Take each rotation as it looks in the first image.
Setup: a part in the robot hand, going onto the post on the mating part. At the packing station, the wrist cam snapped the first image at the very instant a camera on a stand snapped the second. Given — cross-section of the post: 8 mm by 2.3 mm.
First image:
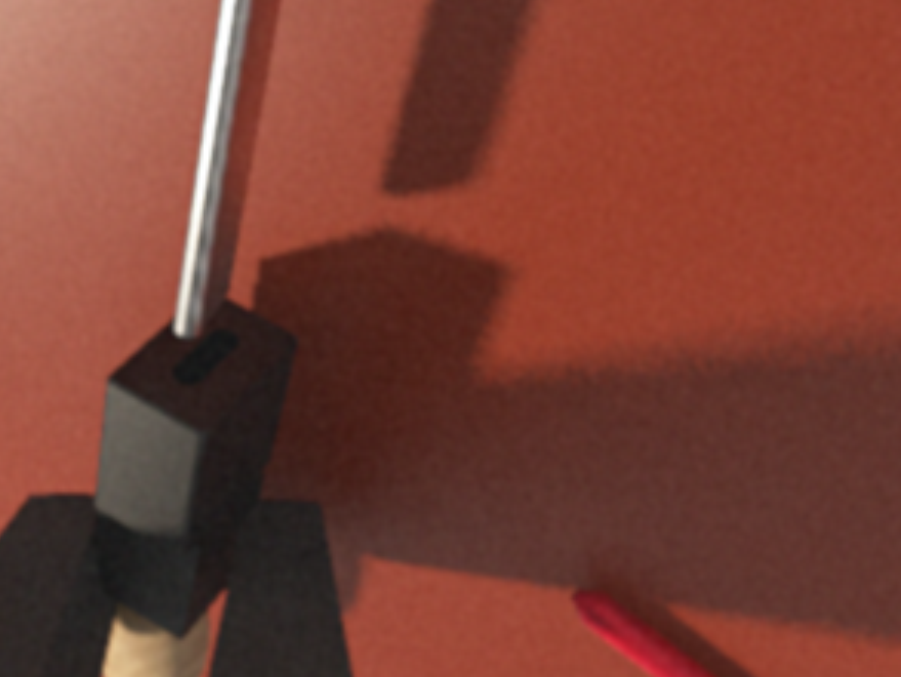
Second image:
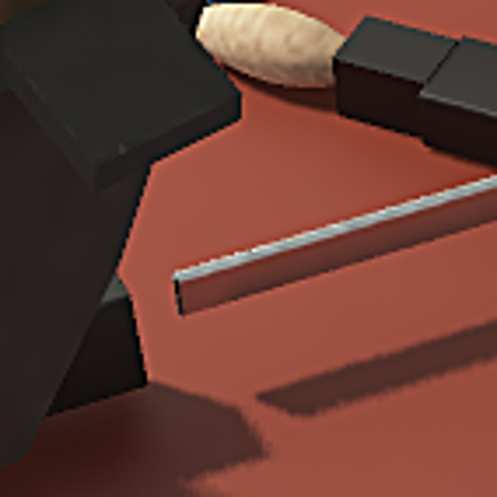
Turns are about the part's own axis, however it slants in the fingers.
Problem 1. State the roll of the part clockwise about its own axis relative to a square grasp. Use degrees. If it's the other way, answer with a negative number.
26
